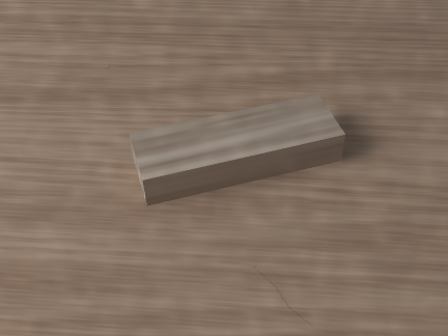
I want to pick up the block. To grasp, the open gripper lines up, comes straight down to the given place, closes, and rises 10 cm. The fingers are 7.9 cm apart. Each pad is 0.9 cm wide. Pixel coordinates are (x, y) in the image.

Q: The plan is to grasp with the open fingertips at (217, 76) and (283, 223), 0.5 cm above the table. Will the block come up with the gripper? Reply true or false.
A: true
